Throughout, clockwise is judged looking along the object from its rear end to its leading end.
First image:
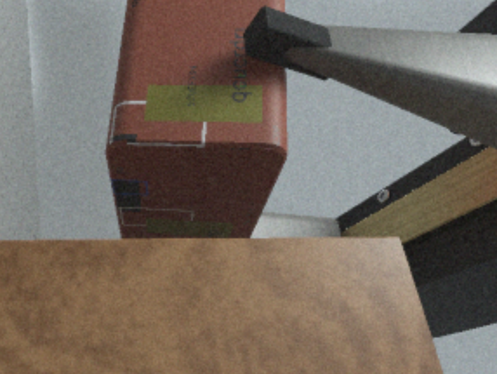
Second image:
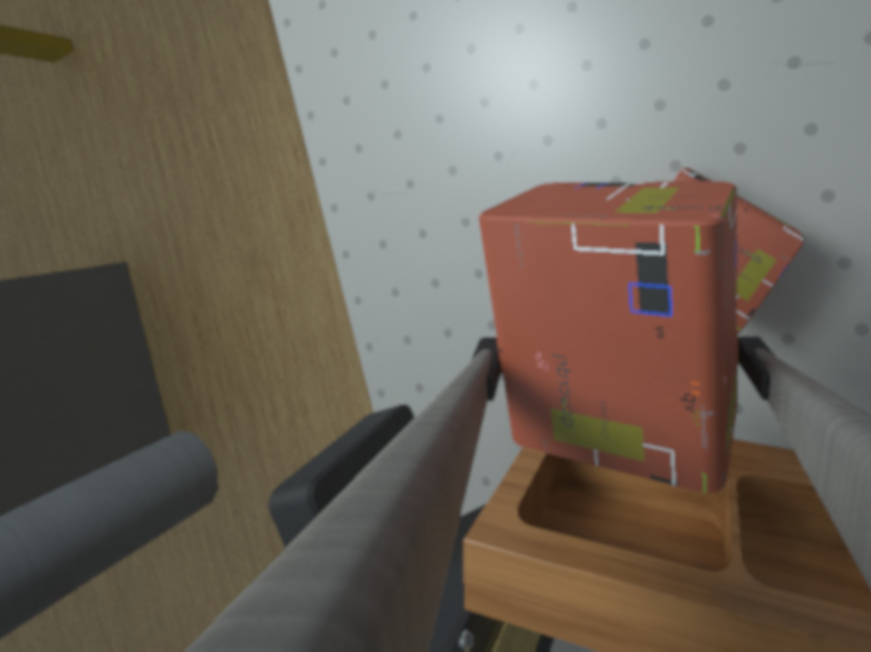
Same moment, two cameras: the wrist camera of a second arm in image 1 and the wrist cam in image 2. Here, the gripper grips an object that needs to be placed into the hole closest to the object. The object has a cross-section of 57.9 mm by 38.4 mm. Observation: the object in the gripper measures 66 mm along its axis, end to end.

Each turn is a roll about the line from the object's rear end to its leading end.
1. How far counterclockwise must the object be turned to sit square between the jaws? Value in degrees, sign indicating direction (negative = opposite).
+24
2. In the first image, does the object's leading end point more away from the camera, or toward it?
toward
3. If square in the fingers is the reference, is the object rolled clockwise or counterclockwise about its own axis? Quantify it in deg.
clockwise, 24°
